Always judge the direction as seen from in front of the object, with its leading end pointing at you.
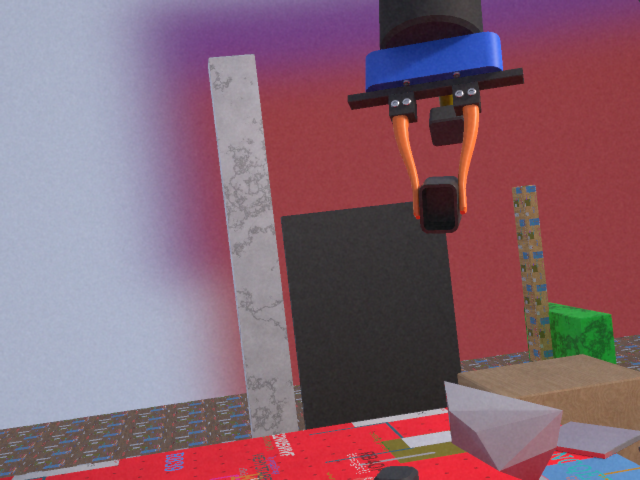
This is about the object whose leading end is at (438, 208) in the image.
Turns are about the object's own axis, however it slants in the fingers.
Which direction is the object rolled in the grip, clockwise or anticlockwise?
clockwise
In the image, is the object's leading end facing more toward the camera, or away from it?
toward
